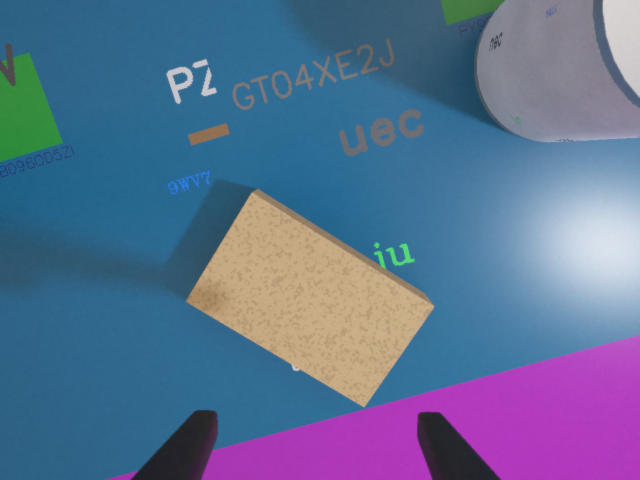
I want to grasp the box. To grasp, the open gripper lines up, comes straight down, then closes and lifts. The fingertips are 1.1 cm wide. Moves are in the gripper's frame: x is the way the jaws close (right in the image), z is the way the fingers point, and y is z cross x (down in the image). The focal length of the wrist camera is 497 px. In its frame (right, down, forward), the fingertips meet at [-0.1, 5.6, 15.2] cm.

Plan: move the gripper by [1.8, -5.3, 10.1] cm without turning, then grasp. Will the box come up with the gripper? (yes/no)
no
